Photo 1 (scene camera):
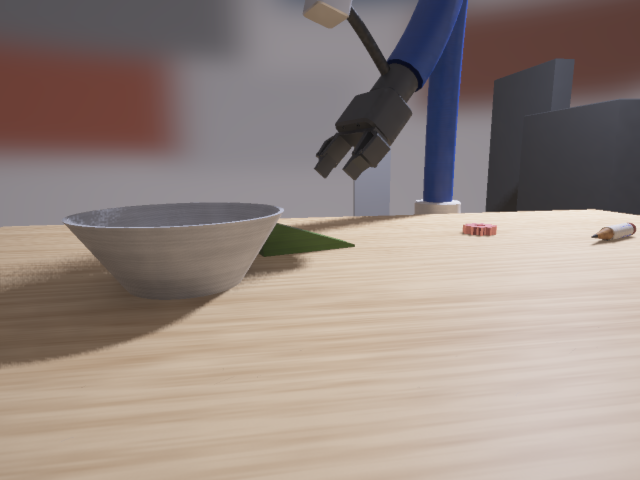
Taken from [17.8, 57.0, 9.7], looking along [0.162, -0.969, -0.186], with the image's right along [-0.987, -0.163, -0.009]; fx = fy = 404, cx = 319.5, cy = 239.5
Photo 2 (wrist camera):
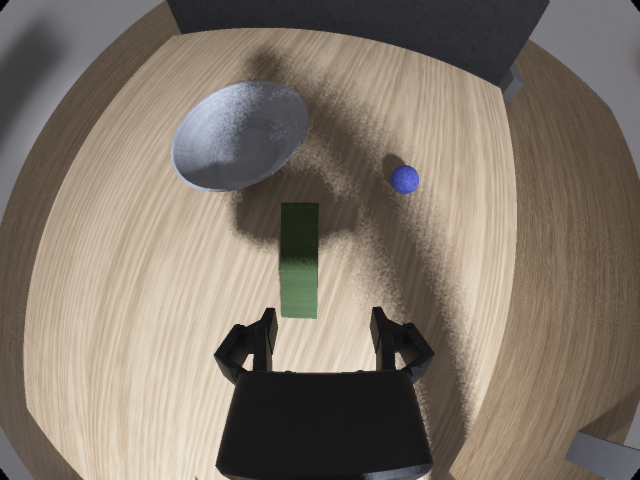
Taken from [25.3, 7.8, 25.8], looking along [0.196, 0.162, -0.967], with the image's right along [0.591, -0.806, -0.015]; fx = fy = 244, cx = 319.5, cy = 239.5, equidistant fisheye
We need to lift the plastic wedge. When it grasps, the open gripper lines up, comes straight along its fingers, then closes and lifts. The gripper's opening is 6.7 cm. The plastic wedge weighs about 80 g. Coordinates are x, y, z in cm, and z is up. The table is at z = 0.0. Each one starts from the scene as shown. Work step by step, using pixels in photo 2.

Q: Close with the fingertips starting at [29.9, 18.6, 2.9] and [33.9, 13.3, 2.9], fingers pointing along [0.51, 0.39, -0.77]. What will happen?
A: Open fingertips: [265, 202] and [330, 200]
Their height above the table: 2.9 cm
Way in: clear.
The fingers overlap it by 1.7 cm from their tips.
Width at the pads: 3.6 cm
Once gripped, the pads press on it head-on.
Weight: about 80 g
Center of mass: [300, 248]
The pads can hold that.
Answer: It's held firmly, and lifts cleanly.

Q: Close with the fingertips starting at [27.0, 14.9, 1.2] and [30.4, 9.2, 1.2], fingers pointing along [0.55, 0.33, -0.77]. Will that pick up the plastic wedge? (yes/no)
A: Open fingertips: [277, 247] and [342, 253]
Their height above the table: 1.2 cm
Way in: clear.
The fingers overlap it by 1.8 cm from their tips.
Width at the pads: 3.7 cm
Once gripped, the pads press on it head-on.
Weight: about 80 g
Center of mass: [300, 248]
The pads can hold that.
Answer: yes

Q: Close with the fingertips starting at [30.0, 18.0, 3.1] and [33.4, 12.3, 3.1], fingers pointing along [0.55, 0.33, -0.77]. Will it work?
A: Open fingertips: [270, 203] and [335, 208]
Their height above the table: 3.1 cm
Way in: clear.
The fingers overlap it by 1.3 cm from their tips.
Width at the pads: 3.7 cm
Once gripped, the pads press on it head-on.
Weight: about 80 g
Center of mass: [300, 248]
The pads can hold that.
Answer: Yes

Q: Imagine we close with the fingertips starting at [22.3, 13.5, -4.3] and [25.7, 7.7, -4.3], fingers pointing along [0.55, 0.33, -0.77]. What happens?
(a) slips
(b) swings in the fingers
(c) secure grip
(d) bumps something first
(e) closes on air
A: Open fingertips: [272, 294] and [326, 300]
Their height above the table: -4.3 cm
Way in: a finger hits the table at [259, 336].
Answer: d

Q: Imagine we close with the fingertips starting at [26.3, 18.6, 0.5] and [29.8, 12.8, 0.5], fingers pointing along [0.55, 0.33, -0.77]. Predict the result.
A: Open fingertips: [250, 234] and [310, 240]
Their height above the table: 0.5 cm
Way in: a finger hits the plastic wedge at [307, 261].
Answer: A finger hits the plastic wedge on the way in.

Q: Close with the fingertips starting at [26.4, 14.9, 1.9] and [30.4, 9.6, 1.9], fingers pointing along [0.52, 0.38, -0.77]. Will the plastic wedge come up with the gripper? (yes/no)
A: Open fingertips: [273, 251] and [339, 250]
Their height above the table: 1.9 cm
Way in: clear.
The fingers overlap it by 1.1 cm from their tips.
Width at the pads: 3.7 cm
Once gripped, the pads press on it head-on.
Weight: about 80 g
Center of mass: [300, 248]
The pads can hold that.
Answer: yes

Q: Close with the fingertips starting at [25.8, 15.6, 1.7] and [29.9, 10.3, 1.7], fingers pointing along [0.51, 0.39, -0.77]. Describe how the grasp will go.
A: Open fingertips: [265, 251] and [330, 250]
Their height above the table: 1.7 cm
Way in: clear.
The fingers overlap it by 1.3 cm from their tips.
Width at the pads: 3.7 cm
Once gripped, the pads press on it head-on.
Weight: about 80 g
Center of mass: [300, 248]
The pads can hold that.
Answer: It's held firmly, and lifts cleanly.
